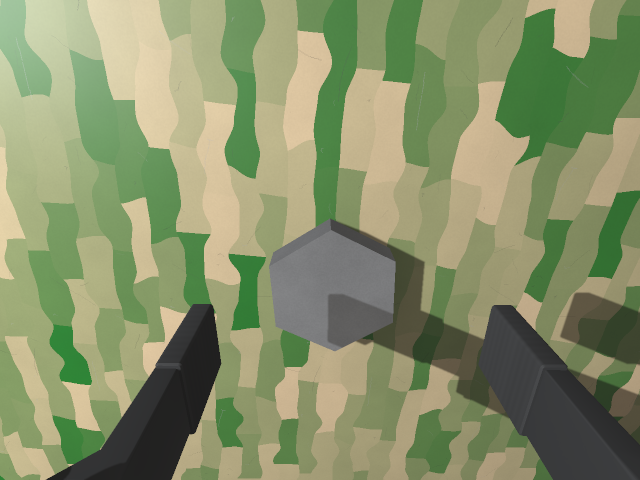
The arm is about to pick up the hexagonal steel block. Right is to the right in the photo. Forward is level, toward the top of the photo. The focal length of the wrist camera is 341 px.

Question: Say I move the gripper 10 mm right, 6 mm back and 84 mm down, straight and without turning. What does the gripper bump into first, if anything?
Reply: The table

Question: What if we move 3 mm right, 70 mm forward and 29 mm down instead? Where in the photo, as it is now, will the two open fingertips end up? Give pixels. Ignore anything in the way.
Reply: [227, 122] and [493, 122]

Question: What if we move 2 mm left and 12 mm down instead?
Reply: [220, 315] and [465, 316]

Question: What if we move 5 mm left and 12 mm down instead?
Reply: [212, 315] and [457, 316]

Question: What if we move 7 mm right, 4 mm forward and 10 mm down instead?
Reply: [241, 309] and [492, 310]

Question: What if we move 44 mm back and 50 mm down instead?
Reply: [253, 342] and [428, 343]

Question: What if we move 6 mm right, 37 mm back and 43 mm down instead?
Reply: [261, 339] and [445, 340]

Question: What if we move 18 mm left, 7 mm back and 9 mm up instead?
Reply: [160, 369] and [438, 370]
